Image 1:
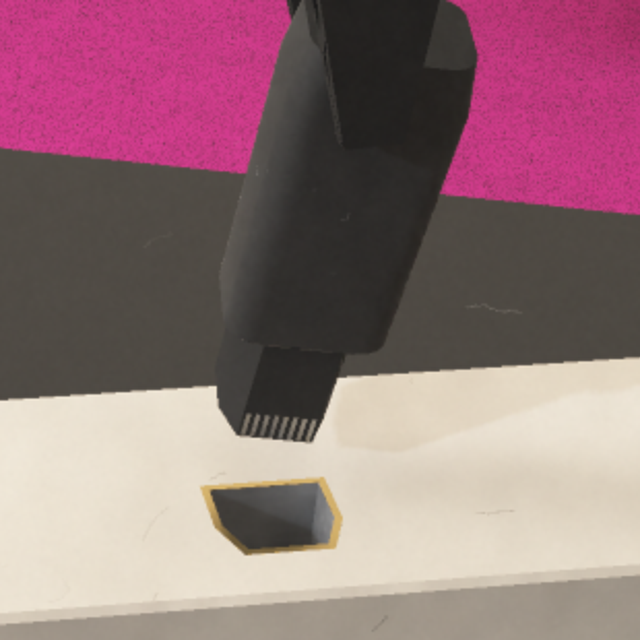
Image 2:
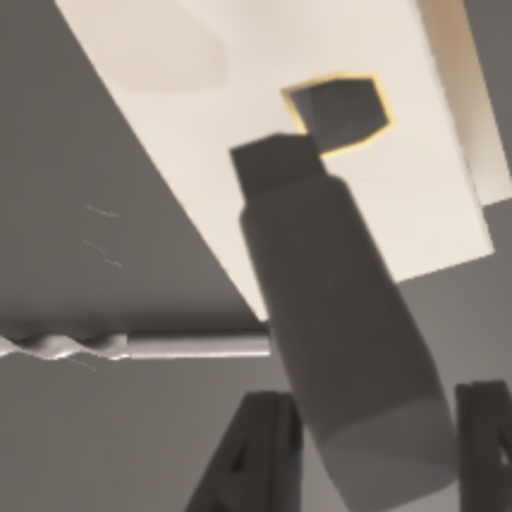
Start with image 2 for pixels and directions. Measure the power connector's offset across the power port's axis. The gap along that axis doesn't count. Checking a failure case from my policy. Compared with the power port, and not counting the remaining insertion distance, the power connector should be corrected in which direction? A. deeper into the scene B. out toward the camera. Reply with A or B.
B
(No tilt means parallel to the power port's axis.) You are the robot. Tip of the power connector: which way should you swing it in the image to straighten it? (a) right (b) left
a
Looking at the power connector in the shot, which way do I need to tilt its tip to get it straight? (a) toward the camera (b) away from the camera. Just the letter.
a
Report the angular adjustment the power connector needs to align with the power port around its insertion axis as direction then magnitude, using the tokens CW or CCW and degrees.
CCW 7.4
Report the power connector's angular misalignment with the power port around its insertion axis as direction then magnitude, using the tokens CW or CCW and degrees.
CW 7.4
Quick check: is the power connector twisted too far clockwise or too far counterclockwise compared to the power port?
clockwise
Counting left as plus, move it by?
-10 mm
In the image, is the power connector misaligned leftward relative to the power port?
Yes
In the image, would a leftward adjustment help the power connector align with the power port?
No
